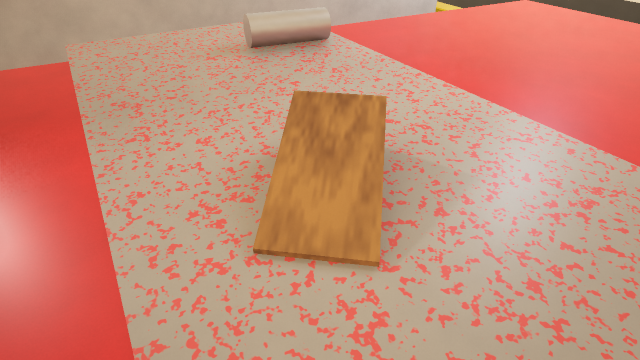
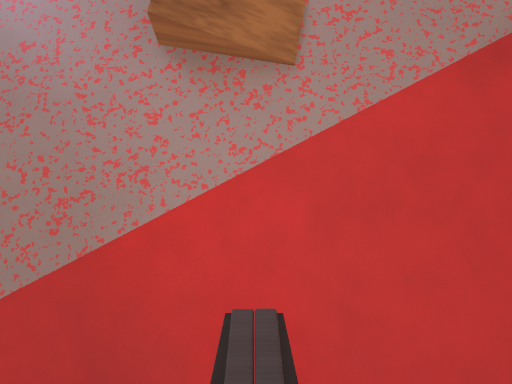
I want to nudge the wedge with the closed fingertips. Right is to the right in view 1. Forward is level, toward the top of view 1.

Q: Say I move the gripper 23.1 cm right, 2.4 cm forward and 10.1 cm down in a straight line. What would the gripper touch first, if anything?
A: Nothing
